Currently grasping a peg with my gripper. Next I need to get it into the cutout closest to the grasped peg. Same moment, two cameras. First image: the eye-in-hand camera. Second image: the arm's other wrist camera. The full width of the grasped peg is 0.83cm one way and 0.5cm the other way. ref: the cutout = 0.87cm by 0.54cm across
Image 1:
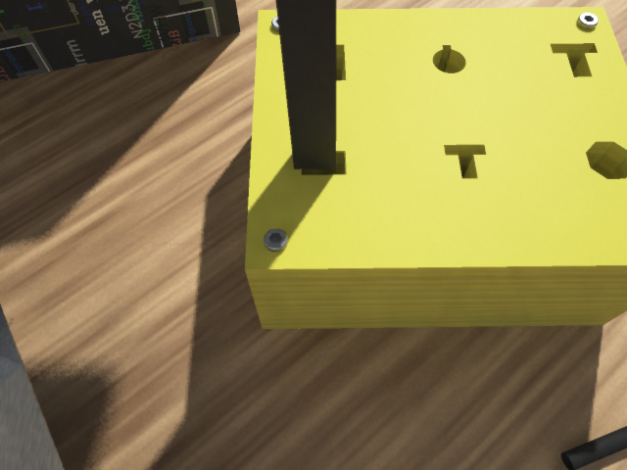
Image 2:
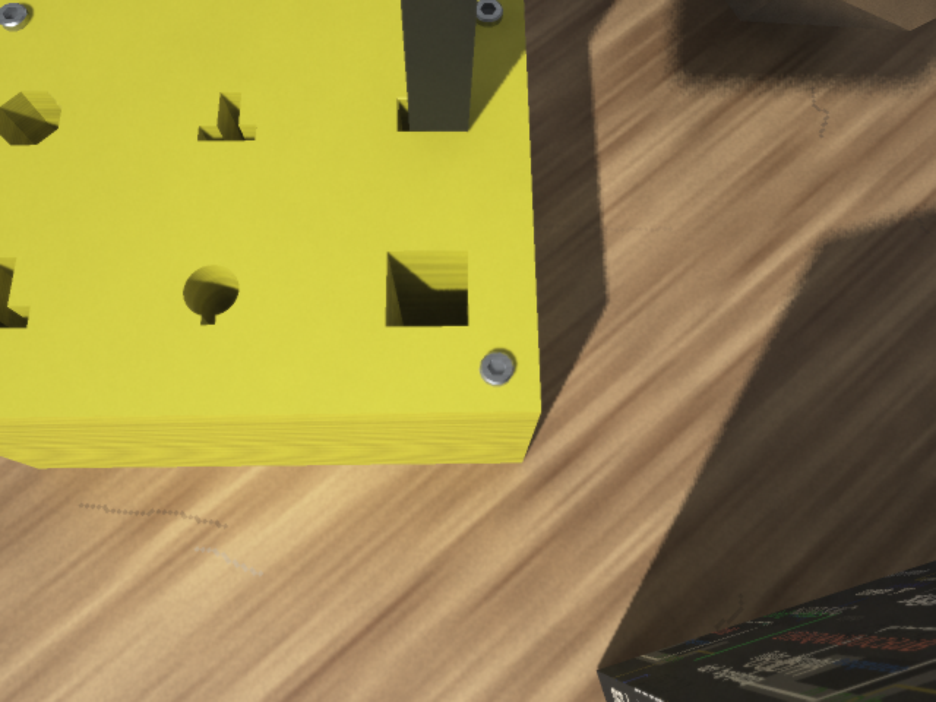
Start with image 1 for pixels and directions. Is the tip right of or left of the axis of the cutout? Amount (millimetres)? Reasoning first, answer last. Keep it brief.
Tip at [315, 158], cutout at [323, 162]
Gap along the axis ≈ 0.5 mm
Pushed straight in, it lands at [315, 160]
Its miss has a component of 8.1 px left
Scale that way ≈ 5.02 px/mm
Offset = 8.1 / 5.02 = 1.6 mm
Answer: left, 1.6 mm
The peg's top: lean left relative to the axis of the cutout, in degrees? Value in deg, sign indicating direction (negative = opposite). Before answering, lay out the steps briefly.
Tip at [315, 158]
30 mm back along its center line: [308, 28]
If it were straight, that would be at [315, 39]
The difference has a component of 7.4 px left
At about 6.73 px/mm, that's 7.4 / 6.73 = 1.1 mm
Its top leans asin(1.1 / 30) = 2° that way, so its tip points right
Answer: 2
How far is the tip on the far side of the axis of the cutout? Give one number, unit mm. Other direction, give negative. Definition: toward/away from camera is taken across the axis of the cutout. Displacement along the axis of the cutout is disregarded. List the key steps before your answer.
Image 1: tip at [315, 158], cutout at [323, 162]
Image 2: tip at [439, 115], cutout at [428, 114]
Let g be the gap along the axis, d the offset away from image 1's camera, and s the offset to the right in image 1
s ≈ -1.6 mm
In image 1 it looks 0.7 mm out along the axis: 0.57 g + 0.82 d + 0.01 s = 0.7
In image 2 it looks -0.3 mm out along the axis: 0.58 g - 0.81 d + 0.08 s = -0.3
Solving: g = 0.5 mm, d = 0.5 mm
Answer: 0.5
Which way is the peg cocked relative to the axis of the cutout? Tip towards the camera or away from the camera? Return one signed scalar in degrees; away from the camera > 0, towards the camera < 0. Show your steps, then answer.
If it were straight, the peg would be seen about 35° from end-on
It's seen about 40° from end-on
Its top leans 40 - 35 = 5° away from the camera, so its tip points towards the camera
Answer: -5
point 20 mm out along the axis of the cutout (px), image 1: [324, 92]
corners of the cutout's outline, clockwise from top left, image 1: [301, 152], [344, 151], [345, 173], [301, 174]
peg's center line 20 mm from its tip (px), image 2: [439, 25]
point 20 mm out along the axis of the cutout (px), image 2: [420, 13]
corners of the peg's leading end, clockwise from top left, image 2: [410, 99], [468, 100], [468, 132], [409, 130]
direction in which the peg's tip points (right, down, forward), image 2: [-0.04, 0.24, 0.97]
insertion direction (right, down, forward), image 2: [0.00, 0.32, 0.95]
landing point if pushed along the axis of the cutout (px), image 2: [439, 117]
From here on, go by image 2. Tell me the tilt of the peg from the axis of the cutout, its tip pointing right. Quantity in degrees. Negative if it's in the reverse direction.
-2
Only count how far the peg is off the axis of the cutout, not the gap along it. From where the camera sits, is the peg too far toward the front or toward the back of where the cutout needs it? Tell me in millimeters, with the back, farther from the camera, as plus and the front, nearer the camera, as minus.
-0.7 mm
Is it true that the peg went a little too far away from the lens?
No
